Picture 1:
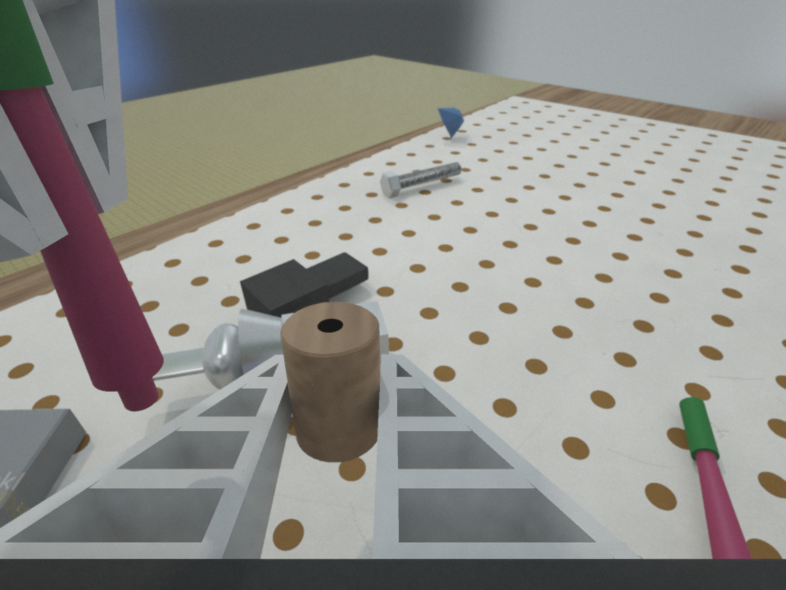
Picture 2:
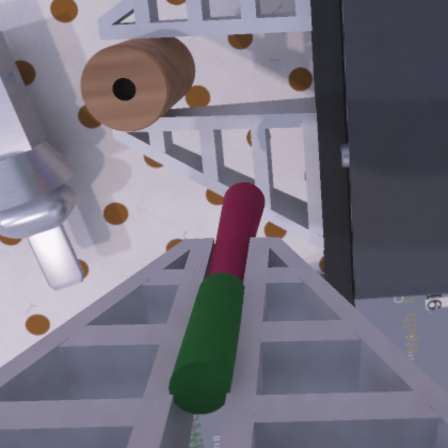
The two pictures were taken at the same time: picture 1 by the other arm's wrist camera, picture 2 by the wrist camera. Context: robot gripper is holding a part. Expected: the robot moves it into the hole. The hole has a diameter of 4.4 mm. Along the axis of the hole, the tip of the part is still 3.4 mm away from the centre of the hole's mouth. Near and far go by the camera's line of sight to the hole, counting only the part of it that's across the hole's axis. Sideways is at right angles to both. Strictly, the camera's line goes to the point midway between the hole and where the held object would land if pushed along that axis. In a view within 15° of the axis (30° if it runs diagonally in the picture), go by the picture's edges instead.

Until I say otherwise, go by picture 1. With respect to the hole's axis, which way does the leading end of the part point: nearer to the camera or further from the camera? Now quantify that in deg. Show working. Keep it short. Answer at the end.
Leading end at (142,400)
30 mm back along its center line: (36,151)
If it were straight, that would be at (49,149)
The difference has a component of 2.6 px nearer to the camera
At about 3.69 px/mm, that's 2.6 / 3.69 = 0.7 mm
Its tail end leans asin(0.7 / 30) = 1° that way, so its leading end points further from the camera
So: 1° further
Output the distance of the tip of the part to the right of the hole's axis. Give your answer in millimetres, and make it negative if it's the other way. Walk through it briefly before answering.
Leading end at (142,400), hole at (330,325)
Gap along the axis ≈ 3.4 mm
Pushed straight in, it lands at (149,420)
Its miss has a component of 191.7 px to the left
Scale that way ≈ 7.11 px/mm
Offset = 191.7 / 7.11 = 27.0 mm
So: -27.0
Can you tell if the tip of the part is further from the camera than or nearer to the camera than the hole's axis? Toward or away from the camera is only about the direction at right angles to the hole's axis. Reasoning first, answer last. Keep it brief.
Picture 1: leading end at (142,400), hole at (330,325)
Picture 2: leading end at (246,191), hole at (124,89)
Let g be the gap along the axis, d the offset away from picture 1's camera, and s the offset to the right in picture 1
s ≈ -27.0 mm
In picture 1 it looks -7.1 mm out along the axis: 0.84 g + 0.53 d + 0.11 s = -7.1
In picture 2 it looks -8.5 mm out along the axis: 0.37 g + 0.93 d - 0.08 s = -8.5
Solving: g = 3.1 mm, d = -12.7 mm
So: nearer
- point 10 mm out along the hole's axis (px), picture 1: (325,272)
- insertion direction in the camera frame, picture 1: [0.00, 0.87, 0.49]
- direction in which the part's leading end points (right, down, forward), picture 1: [0.02, 0.86, 0.52]
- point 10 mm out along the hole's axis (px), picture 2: (104,100)
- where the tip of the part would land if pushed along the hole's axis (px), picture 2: (248,185)
